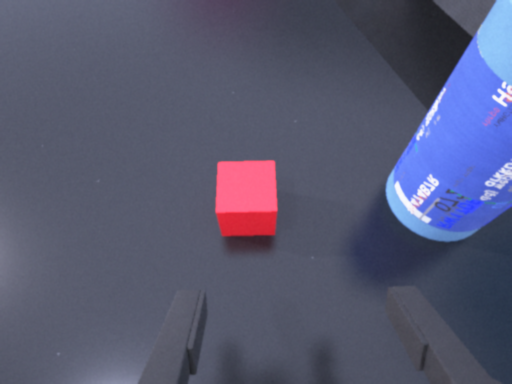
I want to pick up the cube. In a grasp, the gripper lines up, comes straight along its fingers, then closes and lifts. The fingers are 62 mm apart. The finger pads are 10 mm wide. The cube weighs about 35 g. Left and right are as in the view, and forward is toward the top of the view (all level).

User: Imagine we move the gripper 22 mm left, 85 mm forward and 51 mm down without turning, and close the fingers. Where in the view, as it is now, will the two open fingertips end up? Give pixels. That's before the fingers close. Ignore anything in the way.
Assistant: [192, 175] and [295, 173]

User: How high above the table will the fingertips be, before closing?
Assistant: 30 mm

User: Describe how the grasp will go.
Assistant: It's held firmly, and lifts cleanly.

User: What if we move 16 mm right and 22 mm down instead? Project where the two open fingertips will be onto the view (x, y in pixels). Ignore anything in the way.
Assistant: [254, 313] and [409, 310]

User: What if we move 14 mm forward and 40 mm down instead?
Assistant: [220, 290] and [353, 288]
